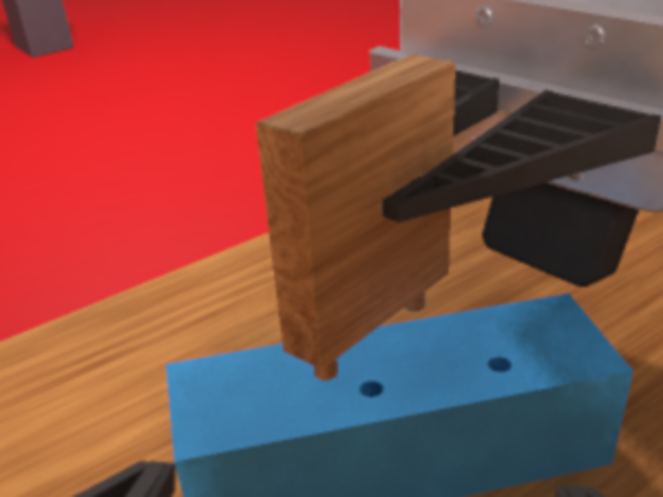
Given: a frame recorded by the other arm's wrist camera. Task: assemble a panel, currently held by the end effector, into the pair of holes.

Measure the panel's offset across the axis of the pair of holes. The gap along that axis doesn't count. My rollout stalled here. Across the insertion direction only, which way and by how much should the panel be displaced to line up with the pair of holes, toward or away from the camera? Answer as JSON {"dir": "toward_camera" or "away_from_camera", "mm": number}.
{"dir": "away_from_camera", "mm": 3.5}
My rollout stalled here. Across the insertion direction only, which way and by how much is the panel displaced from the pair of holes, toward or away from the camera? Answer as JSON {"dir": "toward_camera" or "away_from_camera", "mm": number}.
{"dir": "toward_camera", "mm": 3.5}
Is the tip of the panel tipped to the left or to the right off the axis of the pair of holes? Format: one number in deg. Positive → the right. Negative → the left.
0
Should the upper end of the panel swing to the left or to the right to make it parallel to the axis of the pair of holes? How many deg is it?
0 degrees
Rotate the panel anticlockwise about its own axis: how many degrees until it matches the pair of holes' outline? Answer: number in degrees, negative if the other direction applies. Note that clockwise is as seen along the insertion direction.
-37
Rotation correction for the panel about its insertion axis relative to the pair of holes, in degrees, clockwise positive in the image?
+37
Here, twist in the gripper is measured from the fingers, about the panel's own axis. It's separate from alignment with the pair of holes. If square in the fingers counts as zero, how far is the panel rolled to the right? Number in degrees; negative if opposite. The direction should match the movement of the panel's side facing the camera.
0
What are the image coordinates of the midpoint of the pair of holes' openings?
[436, 376]
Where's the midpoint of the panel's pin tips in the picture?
[372, 338]
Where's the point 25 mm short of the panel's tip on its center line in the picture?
[369, 255]
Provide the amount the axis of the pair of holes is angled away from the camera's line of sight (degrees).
50
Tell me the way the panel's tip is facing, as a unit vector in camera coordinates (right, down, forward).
[0.04, 0.80, 0.60]
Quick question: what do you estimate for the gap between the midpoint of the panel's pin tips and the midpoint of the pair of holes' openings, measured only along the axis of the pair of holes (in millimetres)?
15.8
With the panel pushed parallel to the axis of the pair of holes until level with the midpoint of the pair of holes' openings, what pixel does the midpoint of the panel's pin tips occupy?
[374, 384]
